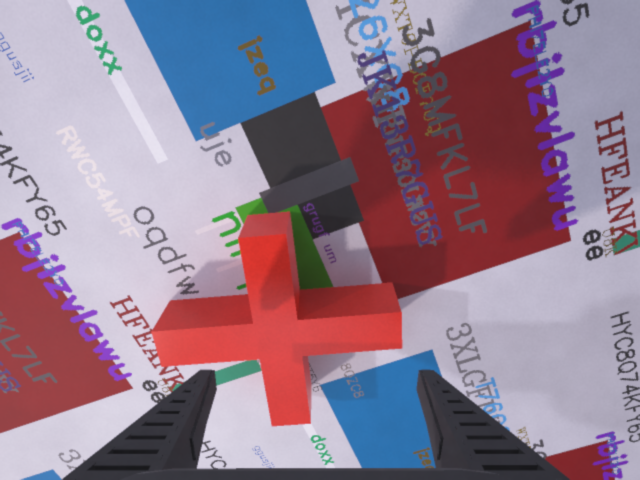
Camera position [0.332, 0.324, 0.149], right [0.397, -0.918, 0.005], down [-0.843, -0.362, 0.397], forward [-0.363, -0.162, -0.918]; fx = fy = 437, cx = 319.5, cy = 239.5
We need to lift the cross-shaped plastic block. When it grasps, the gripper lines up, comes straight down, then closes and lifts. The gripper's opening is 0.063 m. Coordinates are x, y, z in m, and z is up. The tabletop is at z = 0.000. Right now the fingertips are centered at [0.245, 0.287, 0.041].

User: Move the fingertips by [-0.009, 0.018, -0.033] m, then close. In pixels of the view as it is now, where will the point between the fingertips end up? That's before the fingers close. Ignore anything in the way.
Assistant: [265, 322]

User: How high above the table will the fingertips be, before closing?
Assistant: 0.008 m

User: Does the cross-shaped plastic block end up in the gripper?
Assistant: No
